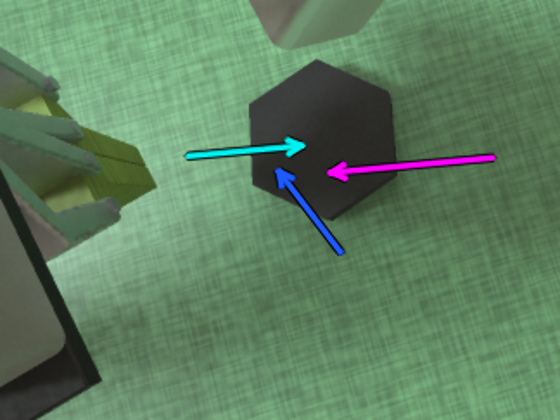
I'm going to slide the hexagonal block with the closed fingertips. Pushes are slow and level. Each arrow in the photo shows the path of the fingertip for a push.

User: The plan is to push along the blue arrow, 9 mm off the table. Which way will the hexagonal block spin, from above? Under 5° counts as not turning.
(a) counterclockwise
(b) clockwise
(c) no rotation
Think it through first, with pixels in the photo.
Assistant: The push goes from [340, 252] to [278, 171].
In the photo, it goes mostly up.
The center of mass is at [324, 140].
The push's line passes left of the center of mass.
Pushing up, left of the center of mass, turns it clockwise.
Answer: b
